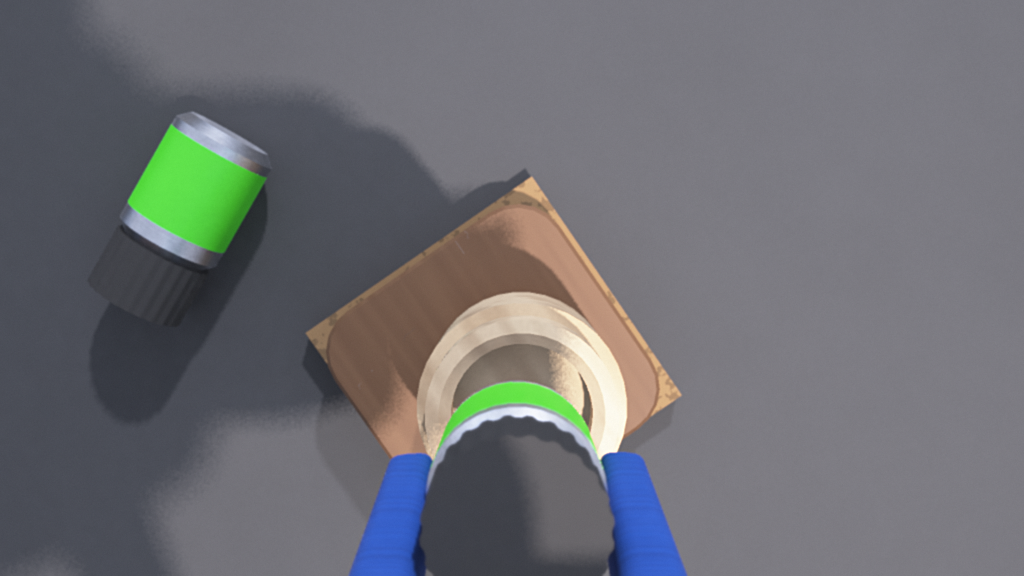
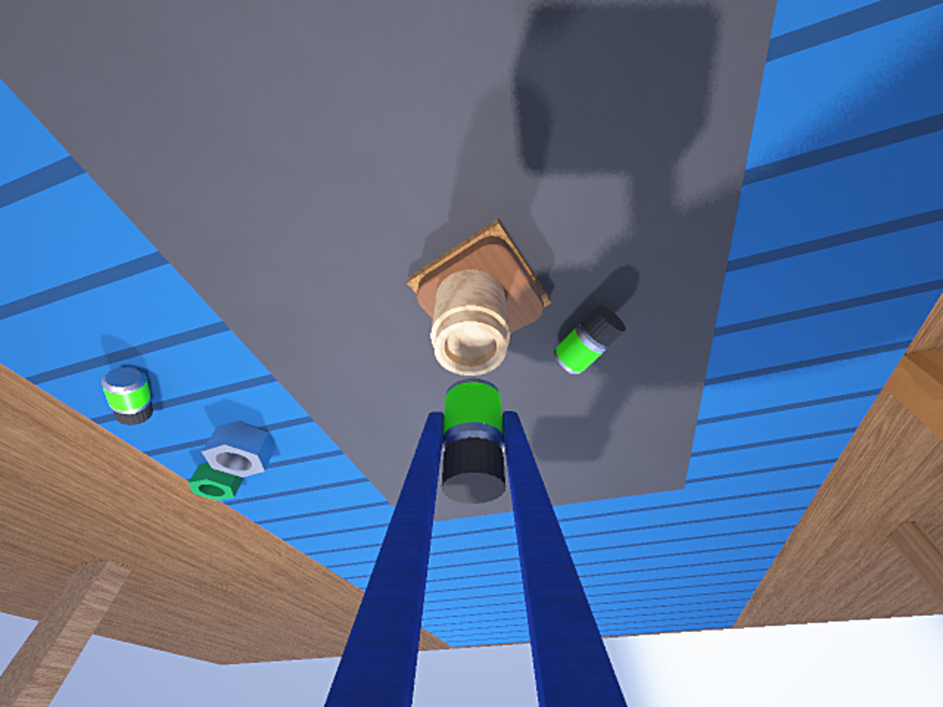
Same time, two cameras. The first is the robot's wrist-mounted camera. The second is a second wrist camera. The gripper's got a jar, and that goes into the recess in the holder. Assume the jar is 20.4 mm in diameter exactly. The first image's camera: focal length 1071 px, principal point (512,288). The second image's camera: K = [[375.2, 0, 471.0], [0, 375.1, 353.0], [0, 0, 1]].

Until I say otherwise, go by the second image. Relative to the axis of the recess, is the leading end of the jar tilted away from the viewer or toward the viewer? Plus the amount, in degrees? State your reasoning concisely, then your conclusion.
Leading end at (472,393)
30 mm back along its center line: (473,464)
If it were straight, that would be at (473,463)
The difference has a component of 0.5 px away from the viewer
At about 1.71 px/mm, that's 0.5 / 1.71 = 0.3 mm
Its tail end leans asin(0.3 / 30) = 1° that way, so its leading end points toward the viewer
Answer: 1° toward
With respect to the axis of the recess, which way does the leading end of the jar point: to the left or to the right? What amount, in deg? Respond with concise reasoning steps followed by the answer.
Leading end at (472,393)
30 mm back along its center line: (473,464)
If it were straight, that would be at (473,463)
The difference has a component of 0.0 px to the left
At about 3.14 px/mm, that's 0.0 / 3.14 = 0.0 mm
Its tail end leans asin(0.0 / 30) = 0° that way
Answer: 0°
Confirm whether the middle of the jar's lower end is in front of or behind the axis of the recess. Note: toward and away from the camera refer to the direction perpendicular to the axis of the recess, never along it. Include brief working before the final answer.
Leading end at (472,393), recess at (470,350)
Gap along the axis ≈ 24.9 mm
Pushed straight in, it lands at (472,349)
Its miss has a component of 1.1 px toward the viewer
Scale that way ≈ 1.75 px/mm
Offset = 1.1 / 1.75 = 0.6 mm
Answer: In front
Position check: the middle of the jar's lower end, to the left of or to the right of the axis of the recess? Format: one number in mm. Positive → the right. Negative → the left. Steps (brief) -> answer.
Leading end at (472,393), recess at (470,350)
Gap along the axis ≈ 24.9 mm
Pushed straight in, it lands at (472,349)
Its miss has a component of 2.1 px to the right
Scale that way ≈ 2.34 px/mm
Offset = 2.1 / 2.34 = 0.9 mm
Answer: 0.9
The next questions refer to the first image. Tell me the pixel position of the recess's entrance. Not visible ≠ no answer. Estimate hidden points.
(522,416)
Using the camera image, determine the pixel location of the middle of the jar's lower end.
(516,453)
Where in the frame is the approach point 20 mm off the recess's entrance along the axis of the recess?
(522,441)
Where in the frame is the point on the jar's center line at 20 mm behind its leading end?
(516,488)
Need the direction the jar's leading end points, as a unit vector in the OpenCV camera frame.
[0.00, -0.05, 1.00]
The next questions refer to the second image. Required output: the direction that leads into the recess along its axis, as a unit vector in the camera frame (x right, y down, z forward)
[0.00, -0.67, 0.74]
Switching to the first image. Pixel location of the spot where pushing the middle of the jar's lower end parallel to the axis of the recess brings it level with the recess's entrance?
(516,420)
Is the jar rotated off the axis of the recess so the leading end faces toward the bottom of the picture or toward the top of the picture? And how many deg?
1° down
